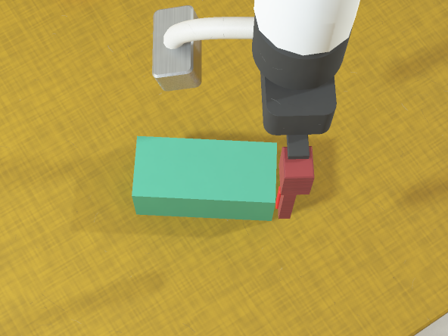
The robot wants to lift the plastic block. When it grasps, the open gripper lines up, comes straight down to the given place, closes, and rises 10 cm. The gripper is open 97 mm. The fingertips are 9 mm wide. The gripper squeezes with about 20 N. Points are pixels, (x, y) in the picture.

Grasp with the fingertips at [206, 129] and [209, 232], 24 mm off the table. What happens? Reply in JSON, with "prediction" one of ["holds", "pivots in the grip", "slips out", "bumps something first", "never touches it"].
{"prediction": "holds"}
